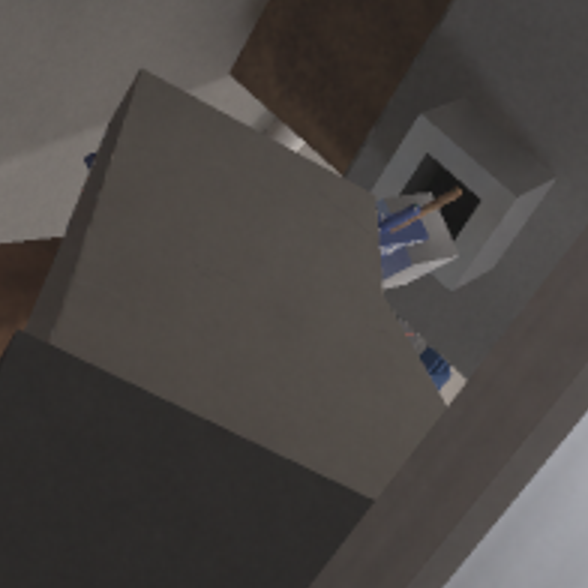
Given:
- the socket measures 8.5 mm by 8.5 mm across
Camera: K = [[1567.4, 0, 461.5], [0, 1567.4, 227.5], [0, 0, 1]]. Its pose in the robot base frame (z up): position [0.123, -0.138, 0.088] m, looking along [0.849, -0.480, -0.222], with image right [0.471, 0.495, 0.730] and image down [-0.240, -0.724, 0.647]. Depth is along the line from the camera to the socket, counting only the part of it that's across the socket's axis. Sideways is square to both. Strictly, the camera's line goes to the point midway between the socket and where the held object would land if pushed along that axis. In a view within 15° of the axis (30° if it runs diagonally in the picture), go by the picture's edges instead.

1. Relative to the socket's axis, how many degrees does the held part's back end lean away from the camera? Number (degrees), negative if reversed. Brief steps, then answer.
Tip at (419, 238)
50 mm back along its center line: (112, 288)
If it were straight, that would be at (112, 391)
The difference has a component of 38.0 px nearer to the camera
At about 9.09 px/mm, that's 38.0 / 9.09 = 4.2 mm
Its back end leans asin(4.2 / 50) = 5° that way, so its tip points further from the camera
Answer: -5
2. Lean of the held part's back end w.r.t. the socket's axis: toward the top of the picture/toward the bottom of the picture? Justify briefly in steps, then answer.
Tip at (419, 238)
50 mm back along its center line: (112, 288)
If it were straight, that would be at (112, 391)
The difference has a component of 92.2 px toward the top of the picture
At about 12.52 px/mm, that's 92.2 / 12.52 = 7.4 mm
Its back end leans asin(7.4 / 50) = 9° that way, so its tip points toward the bottom of the picture
Answer: up
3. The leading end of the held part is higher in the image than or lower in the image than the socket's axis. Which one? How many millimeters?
lower, 2.7 mm
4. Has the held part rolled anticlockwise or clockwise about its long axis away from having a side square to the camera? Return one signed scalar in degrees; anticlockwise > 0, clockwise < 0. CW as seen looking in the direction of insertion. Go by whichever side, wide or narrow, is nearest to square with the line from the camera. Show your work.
Across its tip, its midline runs from (405, 207) to (433, 269)
Square to the camera, that would run from (414, 204) to (425, 272)
So it's rolled about 17° anticlockwise
Answer: 17
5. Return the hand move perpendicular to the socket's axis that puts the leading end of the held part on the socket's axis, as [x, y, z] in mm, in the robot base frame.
[0.0, -1.2, -3.6]
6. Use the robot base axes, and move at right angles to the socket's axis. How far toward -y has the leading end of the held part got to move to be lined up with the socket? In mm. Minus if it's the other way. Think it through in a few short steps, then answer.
Move toward the bottom of the picture ≈ -2.7 mm, along [0.00, -0.44, 0.90]
Move further from the camera ≈ 2.7 mm, along [0.00, -0.90, -0.44]
y: -2.7 × -0.44 + 2.7 × -0.9 = -1.2 mm
Answer: 1.2
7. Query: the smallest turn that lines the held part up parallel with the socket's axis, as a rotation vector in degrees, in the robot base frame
[0, 5, 8]
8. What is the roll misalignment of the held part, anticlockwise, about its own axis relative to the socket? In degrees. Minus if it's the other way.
-23
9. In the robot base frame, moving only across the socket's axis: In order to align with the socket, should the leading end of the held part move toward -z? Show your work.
Move toward the bottom of the picture ≈ -2.7 mm, along [0.00, -0.44, 0.90]
Move further from the camera ≈ 2.7 mm, along [0.00, -0.90, -0.44]
z: -2.7 × 0.9 + 2.7 × -0.44 = -3.6 mm
Answer: yes
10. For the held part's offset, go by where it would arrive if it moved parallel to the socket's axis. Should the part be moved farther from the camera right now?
Yes
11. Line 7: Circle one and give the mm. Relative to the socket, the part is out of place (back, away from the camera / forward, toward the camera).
Forward, toward the camera, 2.7 mm
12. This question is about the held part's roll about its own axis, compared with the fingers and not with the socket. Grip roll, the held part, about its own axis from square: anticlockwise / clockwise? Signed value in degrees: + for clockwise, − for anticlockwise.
23
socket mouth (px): (436, 203)
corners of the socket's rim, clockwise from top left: (427, 152), (482, 200), (444, 254), (391, 206)
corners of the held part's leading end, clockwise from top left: (379, 221), (432, 192), (461, 255), (407, 284)
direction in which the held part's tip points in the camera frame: [0.46, -0.07, 0.88]
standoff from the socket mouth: 10.2 mm
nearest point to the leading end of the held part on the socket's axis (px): (390, 225)
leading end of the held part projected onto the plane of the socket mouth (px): (464, 216)
